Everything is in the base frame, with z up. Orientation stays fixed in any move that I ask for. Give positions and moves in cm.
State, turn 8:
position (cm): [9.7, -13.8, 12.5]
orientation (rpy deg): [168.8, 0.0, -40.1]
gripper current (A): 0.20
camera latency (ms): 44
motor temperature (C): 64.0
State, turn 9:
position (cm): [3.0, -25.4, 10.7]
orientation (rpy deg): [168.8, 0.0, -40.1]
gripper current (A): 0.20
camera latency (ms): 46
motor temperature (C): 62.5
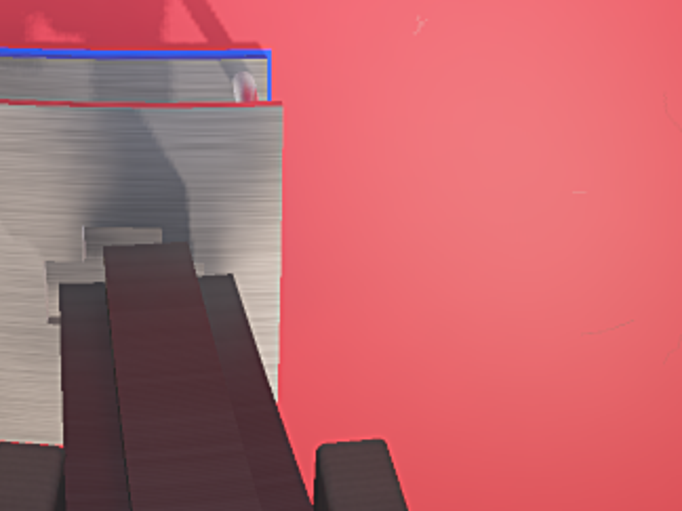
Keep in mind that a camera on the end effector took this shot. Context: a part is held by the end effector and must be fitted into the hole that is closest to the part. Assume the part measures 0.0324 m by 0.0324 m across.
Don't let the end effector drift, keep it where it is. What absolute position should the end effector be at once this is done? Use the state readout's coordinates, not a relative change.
[3.0, -25.4, 10.7]
